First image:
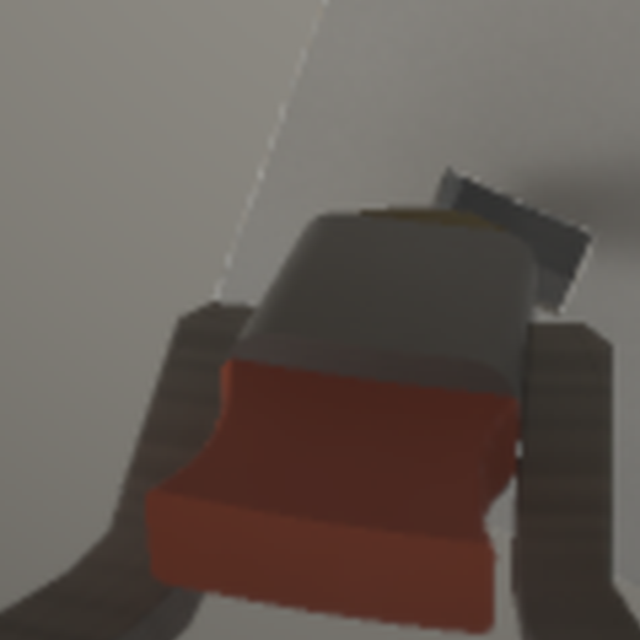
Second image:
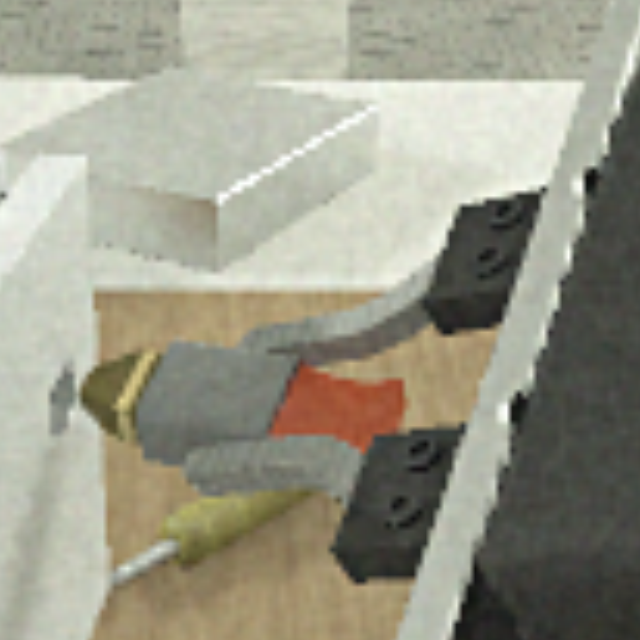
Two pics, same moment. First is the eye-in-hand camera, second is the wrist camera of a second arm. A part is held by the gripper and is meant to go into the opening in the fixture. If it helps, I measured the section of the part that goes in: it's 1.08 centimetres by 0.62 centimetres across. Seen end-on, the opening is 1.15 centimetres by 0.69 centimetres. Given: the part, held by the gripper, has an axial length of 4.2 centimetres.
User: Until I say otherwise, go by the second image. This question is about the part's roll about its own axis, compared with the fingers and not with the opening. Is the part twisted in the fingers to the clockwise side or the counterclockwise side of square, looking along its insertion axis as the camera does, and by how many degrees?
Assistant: the clockwise side, 5 degrees

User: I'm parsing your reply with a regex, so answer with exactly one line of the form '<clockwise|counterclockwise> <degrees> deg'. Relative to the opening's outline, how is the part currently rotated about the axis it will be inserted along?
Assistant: counterclockwise 17 deg

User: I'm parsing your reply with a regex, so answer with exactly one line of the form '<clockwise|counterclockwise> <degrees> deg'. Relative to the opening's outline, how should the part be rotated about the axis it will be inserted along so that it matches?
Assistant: clockwise 17 deg

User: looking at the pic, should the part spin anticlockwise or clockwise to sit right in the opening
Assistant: clockwise

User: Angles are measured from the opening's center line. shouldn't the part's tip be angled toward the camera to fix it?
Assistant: yes

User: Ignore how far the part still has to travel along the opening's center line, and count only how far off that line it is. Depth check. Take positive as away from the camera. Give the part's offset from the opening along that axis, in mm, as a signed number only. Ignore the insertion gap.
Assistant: +4

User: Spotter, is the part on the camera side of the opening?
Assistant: No

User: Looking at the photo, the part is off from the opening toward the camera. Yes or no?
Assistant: No

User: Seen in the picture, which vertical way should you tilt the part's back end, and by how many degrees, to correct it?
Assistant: Up, 4°

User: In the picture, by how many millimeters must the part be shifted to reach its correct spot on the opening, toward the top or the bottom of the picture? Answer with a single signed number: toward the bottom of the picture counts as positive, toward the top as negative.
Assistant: +2 mm

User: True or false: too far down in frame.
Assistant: False
